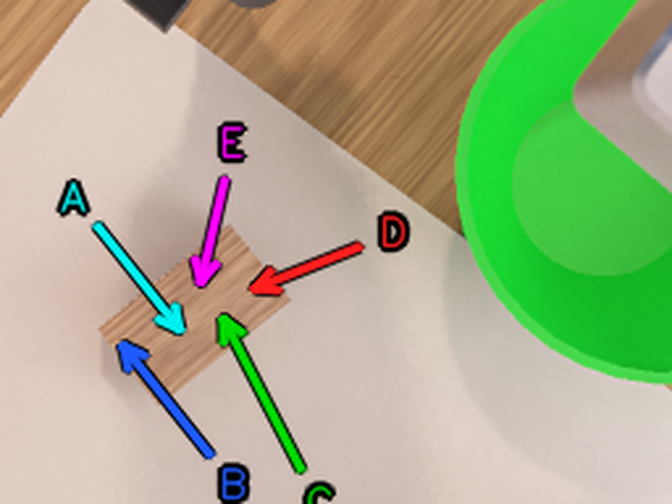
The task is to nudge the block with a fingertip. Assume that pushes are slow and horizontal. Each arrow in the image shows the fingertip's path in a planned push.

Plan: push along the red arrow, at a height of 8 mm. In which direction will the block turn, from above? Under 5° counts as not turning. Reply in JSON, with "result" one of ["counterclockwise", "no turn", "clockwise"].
{"result": "no turn"}
